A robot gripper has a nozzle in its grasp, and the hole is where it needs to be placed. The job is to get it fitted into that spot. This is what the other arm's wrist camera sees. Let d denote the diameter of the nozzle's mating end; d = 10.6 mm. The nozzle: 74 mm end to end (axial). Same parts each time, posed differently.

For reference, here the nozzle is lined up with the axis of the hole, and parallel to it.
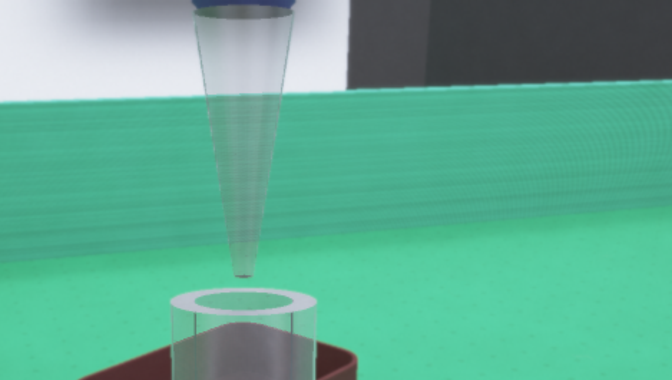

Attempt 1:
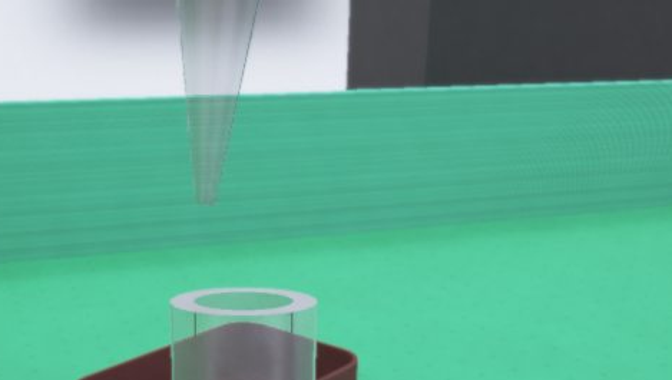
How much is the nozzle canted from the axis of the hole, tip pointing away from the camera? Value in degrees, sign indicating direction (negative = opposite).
-2.9
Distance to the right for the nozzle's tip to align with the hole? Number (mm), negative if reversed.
+4.2
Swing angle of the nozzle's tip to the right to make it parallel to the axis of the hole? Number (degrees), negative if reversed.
+4.1
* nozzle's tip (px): [205, 204]
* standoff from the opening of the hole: 10.6 mm

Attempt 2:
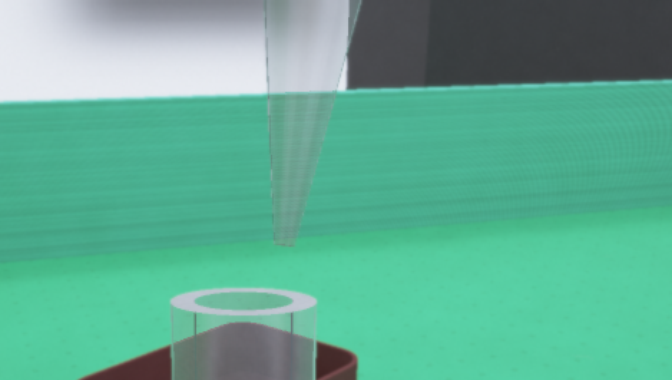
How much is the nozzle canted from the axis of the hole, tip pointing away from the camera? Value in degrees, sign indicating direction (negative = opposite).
-3.9
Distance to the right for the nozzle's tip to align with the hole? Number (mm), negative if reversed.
-4.3
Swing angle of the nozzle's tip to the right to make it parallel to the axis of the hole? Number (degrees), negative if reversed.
+5.9
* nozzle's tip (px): [284, 245]
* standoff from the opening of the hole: 7.0 mm

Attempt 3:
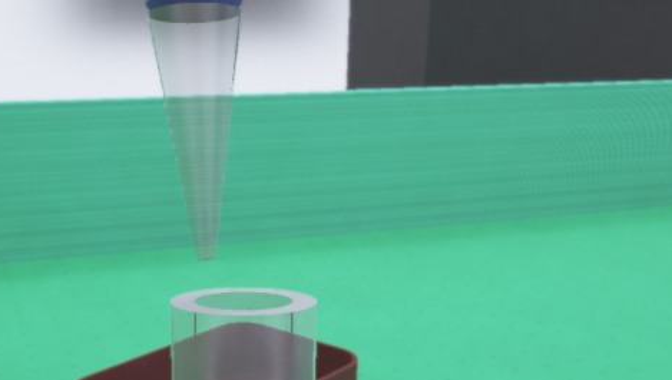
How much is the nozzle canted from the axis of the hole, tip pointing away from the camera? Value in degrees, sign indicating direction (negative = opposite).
-4.1
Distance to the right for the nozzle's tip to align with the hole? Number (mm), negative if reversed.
+4.2
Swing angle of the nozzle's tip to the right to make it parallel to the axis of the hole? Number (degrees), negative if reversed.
-2.3
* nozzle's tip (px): [206, 259]
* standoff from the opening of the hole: 3.8 mm

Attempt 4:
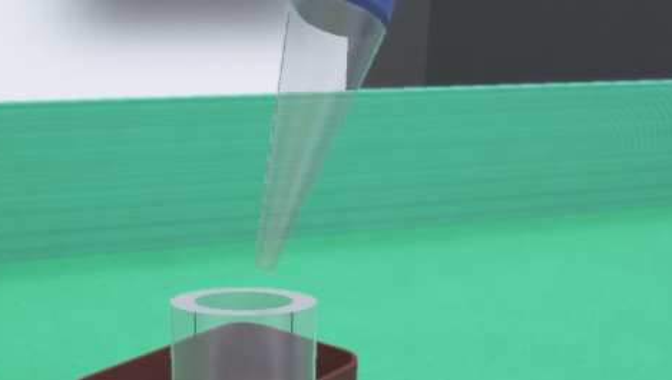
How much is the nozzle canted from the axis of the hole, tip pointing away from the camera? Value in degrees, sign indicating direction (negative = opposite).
-13.2
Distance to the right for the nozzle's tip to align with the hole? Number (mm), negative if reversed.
-2.2
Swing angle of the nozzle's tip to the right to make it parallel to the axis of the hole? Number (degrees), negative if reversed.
+16.1
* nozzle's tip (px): [263, 268]
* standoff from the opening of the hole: 4.1 mm

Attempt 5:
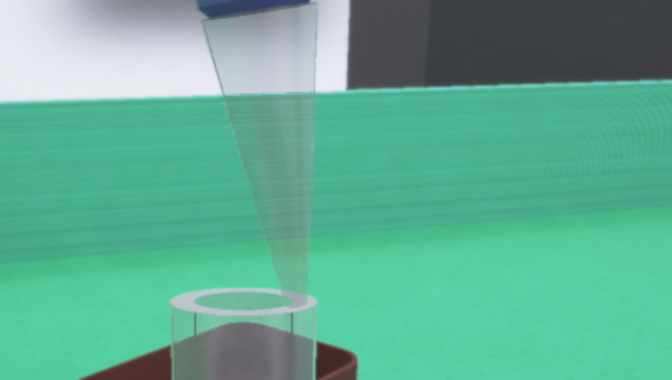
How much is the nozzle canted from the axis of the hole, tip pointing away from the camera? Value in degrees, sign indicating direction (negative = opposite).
+6.0
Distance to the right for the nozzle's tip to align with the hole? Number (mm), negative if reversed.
-5.6
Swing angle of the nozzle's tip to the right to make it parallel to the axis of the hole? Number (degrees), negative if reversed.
-8.0
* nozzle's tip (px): [296, 304]
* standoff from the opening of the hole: 1.5 mm

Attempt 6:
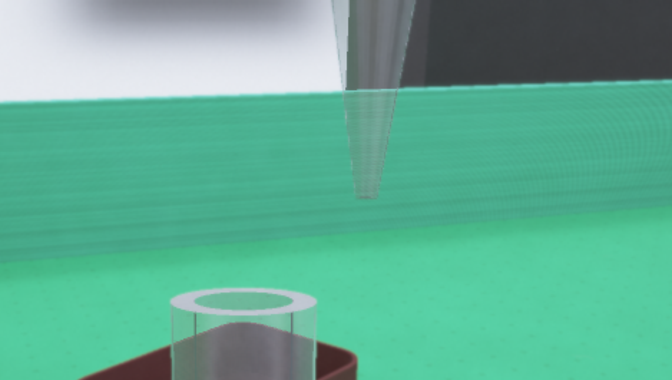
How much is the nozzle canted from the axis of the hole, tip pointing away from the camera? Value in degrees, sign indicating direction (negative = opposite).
0.0
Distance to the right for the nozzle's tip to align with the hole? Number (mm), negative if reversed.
-12.7
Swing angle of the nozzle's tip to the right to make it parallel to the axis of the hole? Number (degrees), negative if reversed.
0.0
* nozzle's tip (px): [366, 198]
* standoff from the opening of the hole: 11.9 mm

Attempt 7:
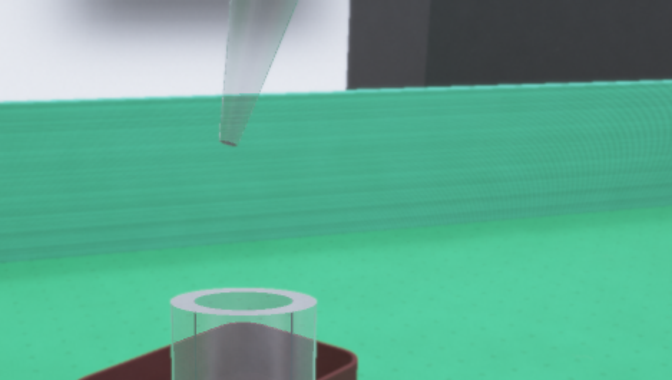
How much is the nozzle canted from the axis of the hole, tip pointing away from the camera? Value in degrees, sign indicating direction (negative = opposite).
+9.9
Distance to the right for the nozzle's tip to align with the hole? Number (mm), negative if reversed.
+1.7
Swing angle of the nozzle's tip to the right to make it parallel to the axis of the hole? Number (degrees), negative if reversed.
+14.1
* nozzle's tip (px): [228, 143]
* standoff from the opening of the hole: 17.0 mm
